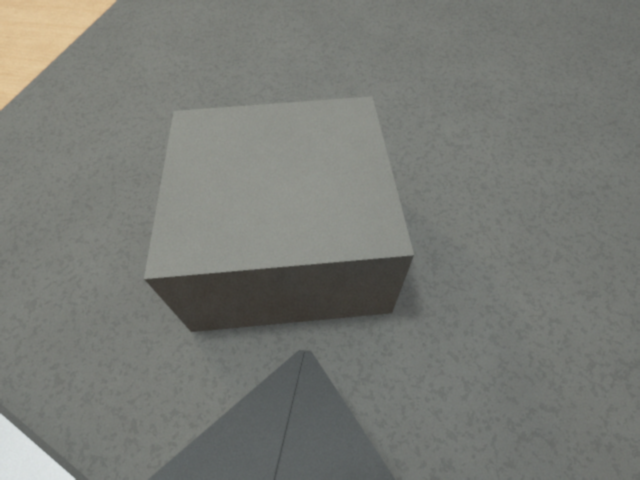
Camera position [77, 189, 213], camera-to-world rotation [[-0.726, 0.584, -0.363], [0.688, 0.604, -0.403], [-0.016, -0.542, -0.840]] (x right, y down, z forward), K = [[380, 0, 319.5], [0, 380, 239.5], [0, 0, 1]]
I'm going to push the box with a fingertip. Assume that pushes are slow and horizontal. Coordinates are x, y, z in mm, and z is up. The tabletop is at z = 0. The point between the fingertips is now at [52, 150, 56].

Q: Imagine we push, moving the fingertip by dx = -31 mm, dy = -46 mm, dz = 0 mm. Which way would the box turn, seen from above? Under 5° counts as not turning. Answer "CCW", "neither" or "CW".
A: neither

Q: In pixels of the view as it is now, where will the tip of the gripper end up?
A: [288, 242]

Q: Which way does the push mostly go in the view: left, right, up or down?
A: up

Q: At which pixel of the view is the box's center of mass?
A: [283, 212]

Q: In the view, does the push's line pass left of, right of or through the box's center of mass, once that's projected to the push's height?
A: Through it

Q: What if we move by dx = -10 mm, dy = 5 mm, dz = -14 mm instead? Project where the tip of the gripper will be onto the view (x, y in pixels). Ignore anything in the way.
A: [330, 357]

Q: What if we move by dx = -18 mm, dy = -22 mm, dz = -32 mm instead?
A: [304, 318]
